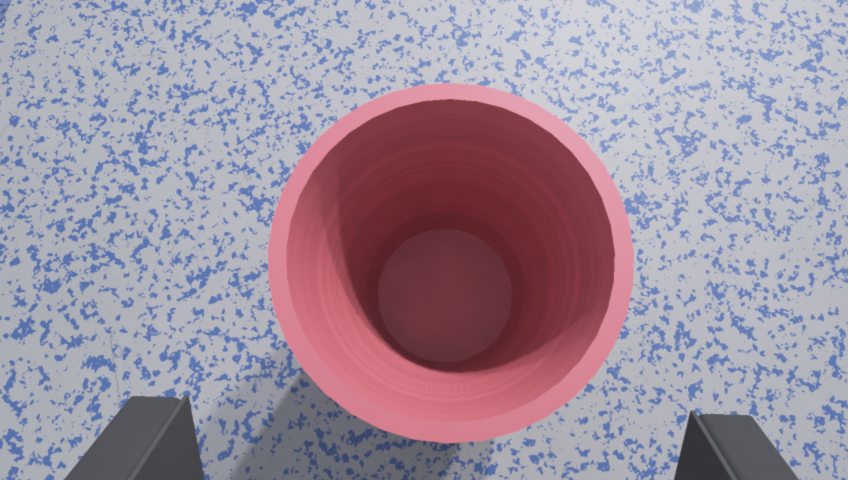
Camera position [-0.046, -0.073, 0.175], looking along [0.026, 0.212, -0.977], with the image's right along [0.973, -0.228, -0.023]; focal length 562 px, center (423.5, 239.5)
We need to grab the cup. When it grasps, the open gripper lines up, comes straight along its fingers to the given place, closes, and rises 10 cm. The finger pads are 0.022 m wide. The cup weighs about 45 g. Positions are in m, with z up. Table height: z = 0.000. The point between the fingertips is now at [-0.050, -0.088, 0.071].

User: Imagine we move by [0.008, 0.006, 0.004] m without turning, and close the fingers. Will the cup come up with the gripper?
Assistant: No.

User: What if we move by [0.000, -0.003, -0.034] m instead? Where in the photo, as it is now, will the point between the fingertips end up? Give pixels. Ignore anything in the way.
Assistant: [438, 444]

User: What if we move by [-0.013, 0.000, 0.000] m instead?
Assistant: [360, 471]
